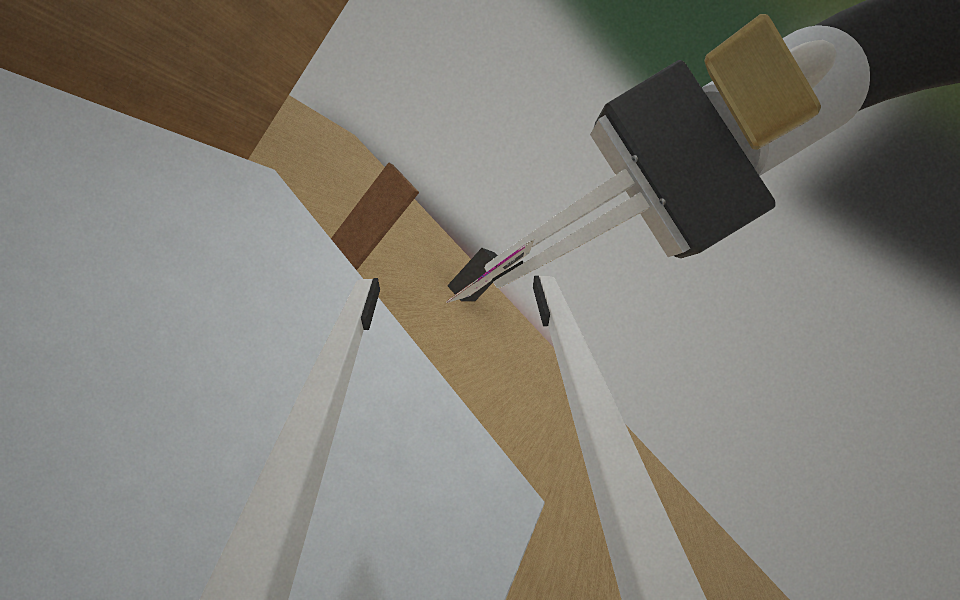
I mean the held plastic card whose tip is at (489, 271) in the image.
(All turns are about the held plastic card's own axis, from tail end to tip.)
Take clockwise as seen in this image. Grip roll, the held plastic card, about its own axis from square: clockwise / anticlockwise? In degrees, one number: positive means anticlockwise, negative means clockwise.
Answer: 4

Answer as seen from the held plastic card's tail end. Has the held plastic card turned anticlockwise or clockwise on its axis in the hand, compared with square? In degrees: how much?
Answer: 4° clockwise

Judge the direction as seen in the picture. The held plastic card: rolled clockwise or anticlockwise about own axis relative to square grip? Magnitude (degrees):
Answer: 4° anticlockwise

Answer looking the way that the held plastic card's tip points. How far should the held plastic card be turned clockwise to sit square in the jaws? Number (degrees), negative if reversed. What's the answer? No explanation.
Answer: -4
